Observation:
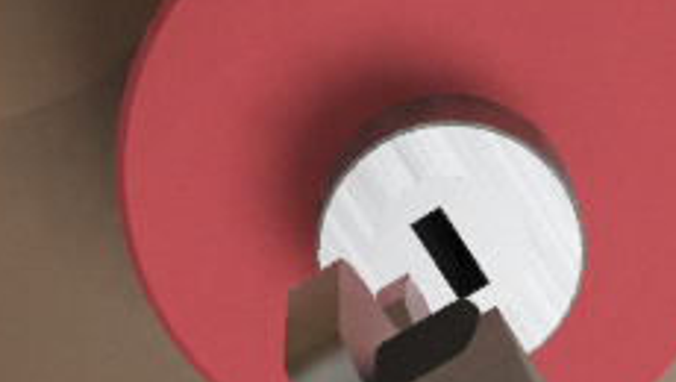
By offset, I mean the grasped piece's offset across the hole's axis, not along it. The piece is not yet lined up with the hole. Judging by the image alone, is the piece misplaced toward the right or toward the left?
Toward the left

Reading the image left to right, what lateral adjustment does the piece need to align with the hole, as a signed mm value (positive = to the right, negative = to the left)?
+4 mm

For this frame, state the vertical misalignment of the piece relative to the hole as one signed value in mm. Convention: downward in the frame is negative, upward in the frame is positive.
+7 mm

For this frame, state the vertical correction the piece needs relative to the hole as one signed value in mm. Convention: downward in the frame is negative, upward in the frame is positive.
-7 mm

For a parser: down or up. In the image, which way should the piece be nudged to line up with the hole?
down
